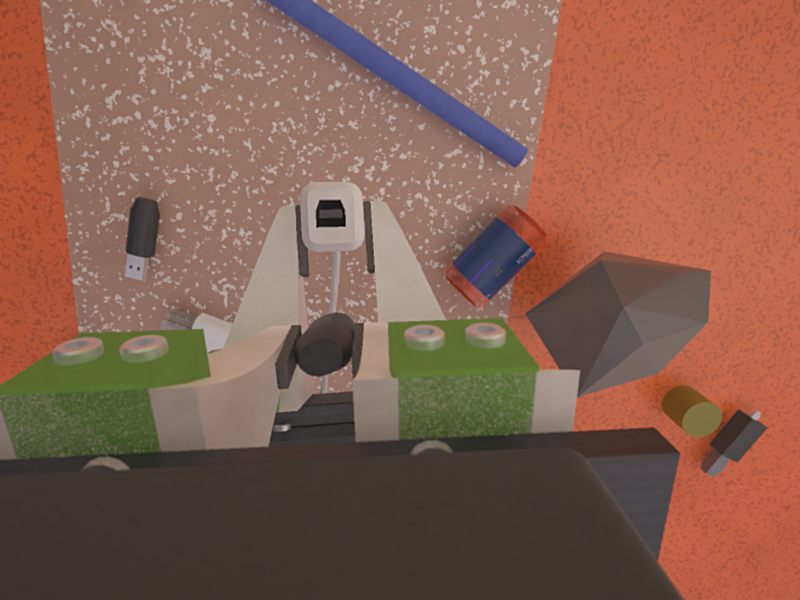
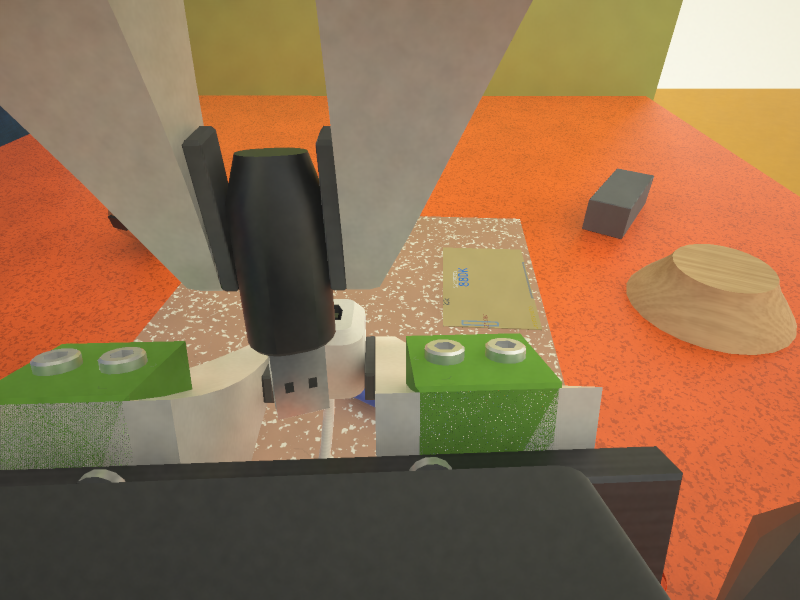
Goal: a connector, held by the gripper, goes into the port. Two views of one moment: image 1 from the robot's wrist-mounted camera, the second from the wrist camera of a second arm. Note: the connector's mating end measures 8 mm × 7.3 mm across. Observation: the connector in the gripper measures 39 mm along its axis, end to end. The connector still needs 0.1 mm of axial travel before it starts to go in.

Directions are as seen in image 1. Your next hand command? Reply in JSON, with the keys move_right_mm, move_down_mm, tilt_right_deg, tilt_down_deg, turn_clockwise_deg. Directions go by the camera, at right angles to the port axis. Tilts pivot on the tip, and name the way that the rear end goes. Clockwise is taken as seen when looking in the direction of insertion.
{"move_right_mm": -1.1, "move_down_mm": -31.8, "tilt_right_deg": 0, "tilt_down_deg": 0, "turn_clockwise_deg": 20}
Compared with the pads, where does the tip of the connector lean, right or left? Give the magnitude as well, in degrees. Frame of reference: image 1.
0 degrees
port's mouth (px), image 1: (330, 213)
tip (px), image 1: (336, 325)
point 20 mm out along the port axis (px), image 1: (322, 207)
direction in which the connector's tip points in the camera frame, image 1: [-0.06, -0.11, 0.99]
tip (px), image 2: (300, 401)
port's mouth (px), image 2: (323, 312)
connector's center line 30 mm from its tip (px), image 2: (279, 221)
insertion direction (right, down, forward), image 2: [0.00, 0.90, 0.44]
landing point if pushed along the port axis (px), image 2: (300, 402)
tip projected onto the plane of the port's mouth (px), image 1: (336, 325)
